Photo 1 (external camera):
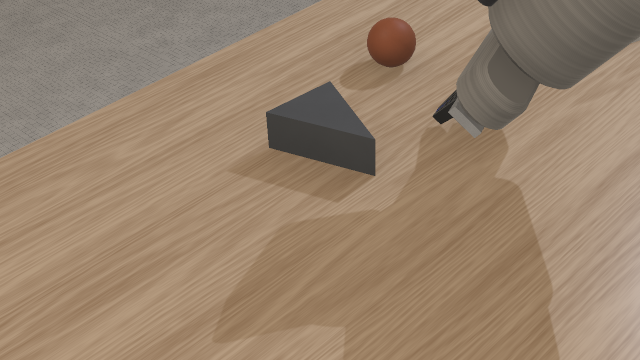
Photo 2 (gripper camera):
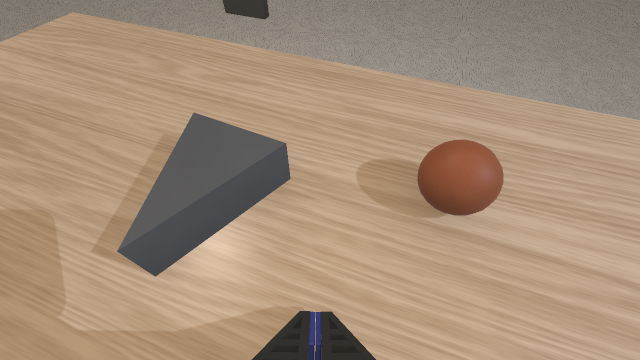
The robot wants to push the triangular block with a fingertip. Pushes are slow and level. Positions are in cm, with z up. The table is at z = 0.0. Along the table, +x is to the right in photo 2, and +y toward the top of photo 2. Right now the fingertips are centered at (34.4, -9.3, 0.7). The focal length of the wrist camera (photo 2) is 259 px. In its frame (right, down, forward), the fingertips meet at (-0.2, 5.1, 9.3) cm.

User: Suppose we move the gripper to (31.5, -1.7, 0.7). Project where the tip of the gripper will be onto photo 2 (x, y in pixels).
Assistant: (263, 161)

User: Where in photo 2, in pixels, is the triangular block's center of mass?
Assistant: (215, 177)

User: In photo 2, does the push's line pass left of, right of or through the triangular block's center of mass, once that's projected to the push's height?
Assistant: Right of it

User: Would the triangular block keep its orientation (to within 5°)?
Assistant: No.

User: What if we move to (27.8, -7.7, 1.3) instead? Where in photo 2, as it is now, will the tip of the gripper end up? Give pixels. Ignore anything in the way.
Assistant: (141, 270)

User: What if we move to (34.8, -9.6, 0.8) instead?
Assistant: (326, 329)

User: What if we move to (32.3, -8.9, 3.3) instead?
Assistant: (244, 286)

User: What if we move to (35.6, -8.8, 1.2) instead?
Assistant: (348, 301)

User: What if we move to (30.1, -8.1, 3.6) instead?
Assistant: (172, 256)
